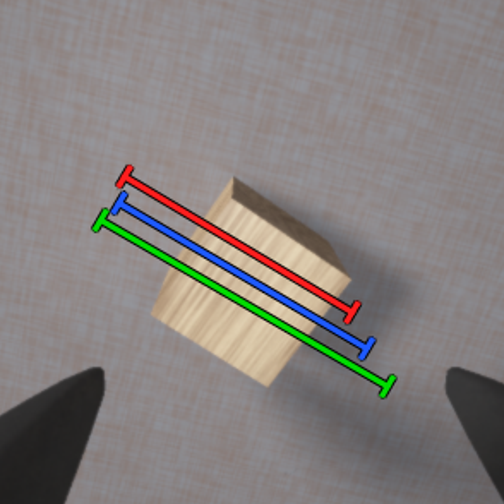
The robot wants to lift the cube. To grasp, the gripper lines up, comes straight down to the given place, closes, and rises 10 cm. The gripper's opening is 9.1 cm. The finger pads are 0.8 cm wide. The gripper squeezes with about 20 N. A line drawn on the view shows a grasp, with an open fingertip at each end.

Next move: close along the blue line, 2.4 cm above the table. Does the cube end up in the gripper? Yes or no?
Yes
